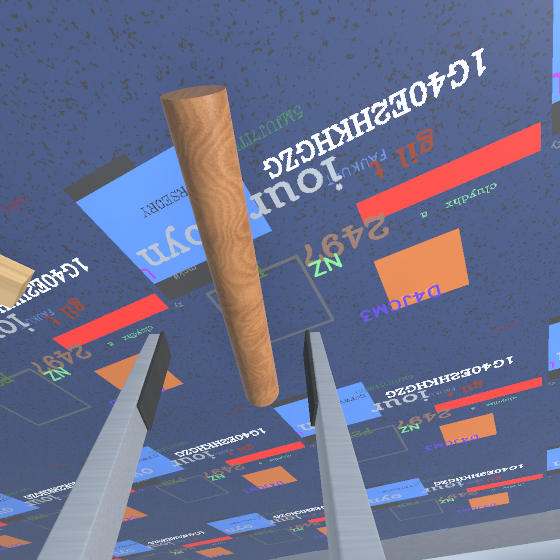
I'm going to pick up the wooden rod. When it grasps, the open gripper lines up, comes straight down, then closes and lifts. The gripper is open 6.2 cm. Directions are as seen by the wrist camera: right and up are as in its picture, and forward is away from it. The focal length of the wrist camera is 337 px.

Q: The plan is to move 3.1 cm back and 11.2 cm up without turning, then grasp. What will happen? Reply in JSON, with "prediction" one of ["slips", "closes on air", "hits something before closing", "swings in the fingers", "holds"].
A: {"prediction": "closes on air"}
